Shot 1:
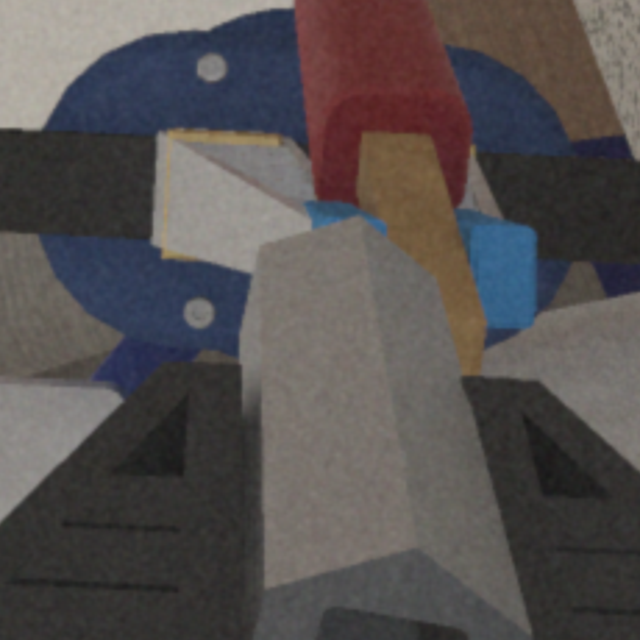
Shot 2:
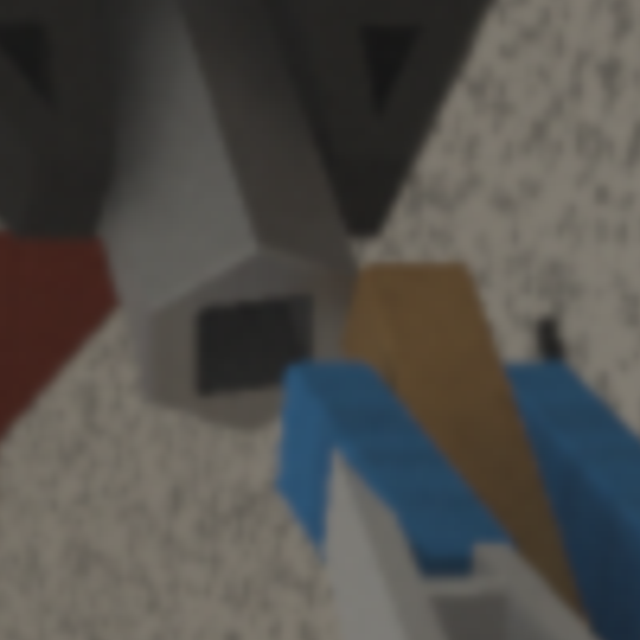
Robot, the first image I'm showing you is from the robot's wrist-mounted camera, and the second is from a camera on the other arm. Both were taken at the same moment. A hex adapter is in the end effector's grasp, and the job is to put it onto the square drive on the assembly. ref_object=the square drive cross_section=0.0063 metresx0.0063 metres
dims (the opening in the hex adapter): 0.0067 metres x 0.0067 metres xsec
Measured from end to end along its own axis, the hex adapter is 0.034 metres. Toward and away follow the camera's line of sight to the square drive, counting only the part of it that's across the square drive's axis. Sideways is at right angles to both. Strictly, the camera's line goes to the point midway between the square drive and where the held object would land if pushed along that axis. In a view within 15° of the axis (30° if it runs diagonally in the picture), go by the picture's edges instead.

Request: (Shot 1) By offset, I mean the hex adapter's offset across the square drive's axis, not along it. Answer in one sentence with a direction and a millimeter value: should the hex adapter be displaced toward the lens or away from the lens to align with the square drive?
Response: It should be displaced 5.9 mm away from the lens.

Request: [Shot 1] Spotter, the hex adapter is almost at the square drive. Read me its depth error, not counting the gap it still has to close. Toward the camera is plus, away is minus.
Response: +5.9 mm

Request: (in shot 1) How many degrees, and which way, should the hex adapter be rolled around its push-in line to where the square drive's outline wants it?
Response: 8° counterclockwise.

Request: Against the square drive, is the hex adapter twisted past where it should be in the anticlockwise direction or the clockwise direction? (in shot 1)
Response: clockwise

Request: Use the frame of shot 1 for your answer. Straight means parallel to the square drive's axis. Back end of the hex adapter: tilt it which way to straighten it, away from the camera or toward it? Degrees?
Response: Away from the camera, 3°

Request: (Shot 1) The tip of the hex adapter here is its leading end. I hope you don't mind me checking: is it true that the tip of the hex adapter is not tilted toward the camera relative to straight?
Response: Yes

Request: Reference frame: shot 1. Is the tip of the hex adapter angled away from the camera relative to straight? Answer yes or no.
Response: yes

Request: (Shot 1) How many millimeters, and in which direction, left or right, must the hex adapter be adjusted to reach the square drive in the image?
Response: 6.4 mm, right

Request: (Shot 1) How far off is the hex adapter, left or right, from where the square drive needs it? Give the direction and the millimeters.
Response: 6.4 mm left
